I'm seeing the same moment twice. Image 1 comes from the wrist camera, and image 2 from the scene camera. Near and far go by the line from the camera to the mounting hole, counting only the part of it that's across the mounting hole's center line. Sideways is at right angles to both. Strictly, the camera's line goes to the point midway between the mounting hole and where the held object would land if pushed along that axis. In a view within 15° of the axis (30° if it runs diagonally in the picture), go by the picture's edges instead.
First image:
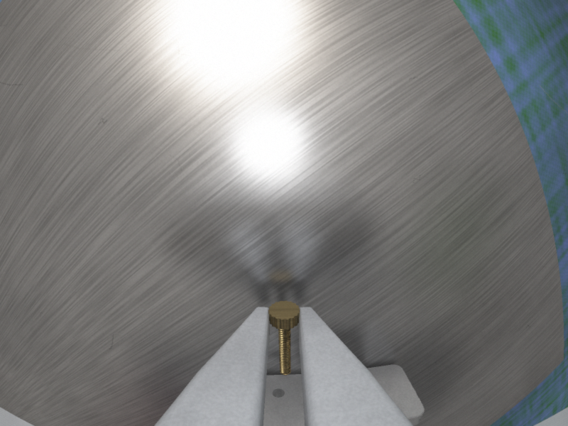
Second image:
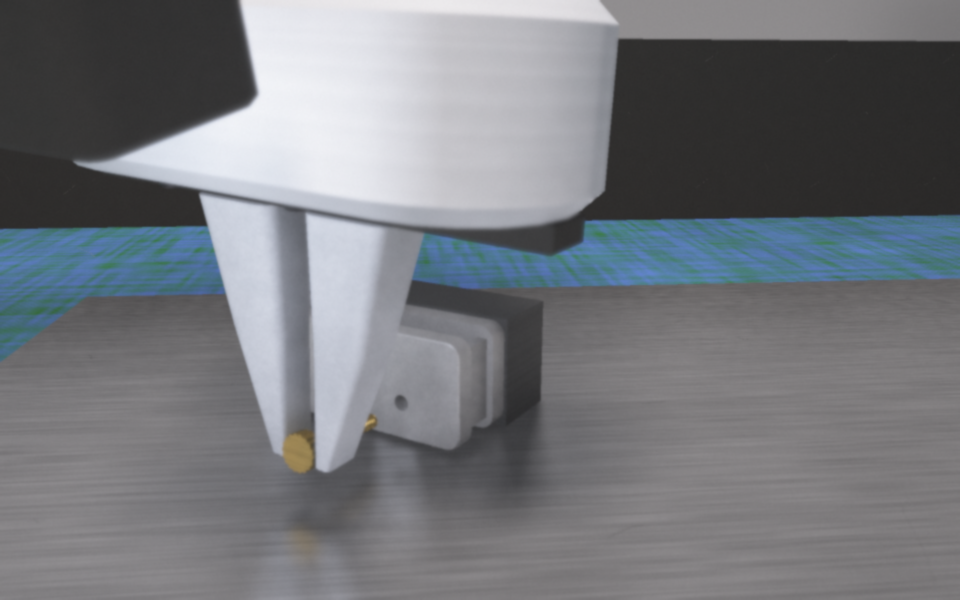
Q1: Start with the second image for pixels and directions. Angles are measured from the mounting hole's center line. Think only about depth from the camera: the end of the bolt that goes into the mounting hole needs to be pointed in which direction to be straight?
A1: Toward the camera
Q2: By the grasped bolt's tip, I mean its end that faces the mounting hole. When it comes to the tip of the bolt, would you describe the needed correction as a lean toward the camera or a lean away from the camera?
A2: Toward
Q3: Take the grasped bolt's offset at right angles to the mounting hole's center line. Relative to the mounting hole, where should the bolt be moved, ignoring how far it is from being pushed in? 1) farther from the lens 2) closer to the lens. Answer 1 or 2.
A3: 2
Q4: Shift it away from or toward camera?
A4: Toward
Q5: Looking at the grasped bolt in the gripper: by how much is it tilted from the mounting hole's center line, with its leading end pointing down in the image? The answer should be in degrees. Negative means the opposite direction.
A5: 4
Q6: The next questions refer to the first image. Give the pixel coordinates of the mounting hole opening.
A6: (278, 393)
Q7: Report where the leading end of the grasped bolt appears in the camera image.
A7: (285, 371)
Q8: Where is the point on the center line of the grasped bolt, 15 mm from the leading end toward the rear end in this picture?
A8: (284, 342)
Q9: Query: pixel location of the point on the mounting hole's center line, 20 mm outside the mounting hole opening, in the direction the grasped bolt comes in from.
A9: (277, 354)
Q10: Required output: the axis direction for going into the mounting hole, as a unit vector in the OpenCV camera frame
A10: [0.00, 0.97, 0.23]
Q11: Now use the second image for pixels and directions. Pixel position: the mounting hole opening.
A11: (401, 403)
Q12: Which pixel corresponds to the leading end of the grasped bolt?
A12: (372, 420)
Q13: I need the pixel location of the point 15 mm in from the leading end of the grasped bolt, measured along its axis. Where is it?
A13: (335, 436)
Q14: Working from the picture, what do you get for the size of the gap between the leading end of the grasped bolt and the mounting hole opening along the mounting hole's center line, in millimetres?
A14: 9.5 mm
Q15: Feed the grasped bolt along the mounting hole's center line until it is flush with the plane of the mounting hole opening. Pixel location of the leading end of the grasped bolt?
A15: (393, 408)
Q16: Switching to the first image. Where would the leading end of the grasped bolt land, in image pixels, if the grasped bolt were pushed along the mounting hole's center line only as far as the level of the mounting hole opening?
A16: (285, 388)
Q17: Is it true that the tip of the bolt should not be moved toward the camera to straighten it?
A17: No
